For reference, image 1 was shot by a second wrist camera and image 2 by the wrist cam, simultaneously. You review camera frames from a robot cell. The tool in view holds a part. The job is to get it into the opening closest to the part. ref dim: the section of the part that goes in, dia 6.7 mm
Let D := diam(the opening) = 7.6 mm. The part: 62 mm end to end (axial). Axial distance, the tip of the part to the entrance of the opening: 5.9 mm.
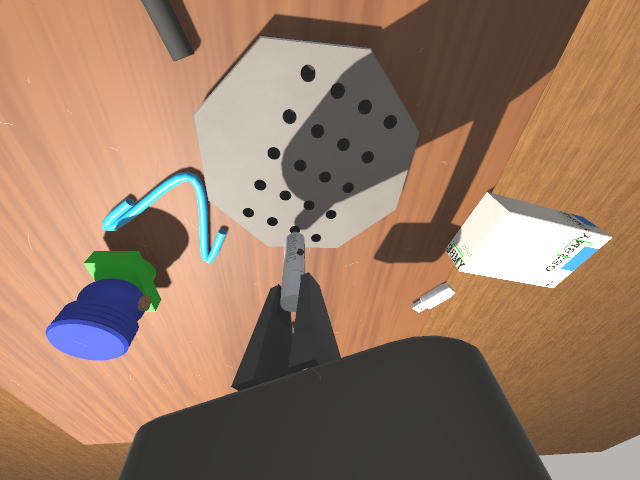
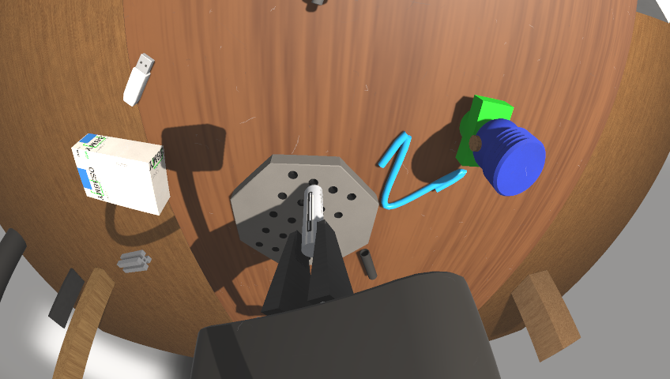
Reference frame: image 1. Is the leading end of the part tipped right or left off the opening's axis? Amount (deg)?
0°
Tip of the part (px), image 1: (294, 234)
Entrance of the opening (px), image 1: (294, 230)
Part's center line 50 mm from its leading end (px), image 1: (294, 287)
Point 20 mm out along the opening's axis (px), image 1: (294, 247)
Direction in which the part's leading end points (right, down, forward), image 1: [-0.06, -0.62, 0.78]
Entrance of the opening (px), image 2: (313, 182)
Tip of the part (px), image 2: (313, 187)
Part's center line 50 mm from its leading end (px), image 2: (313, 235)
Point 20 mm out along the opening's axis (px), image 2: (313, 199)
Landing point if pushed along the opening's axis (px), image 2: (313, 182)
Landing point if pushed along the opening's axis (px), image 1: (294, 230)
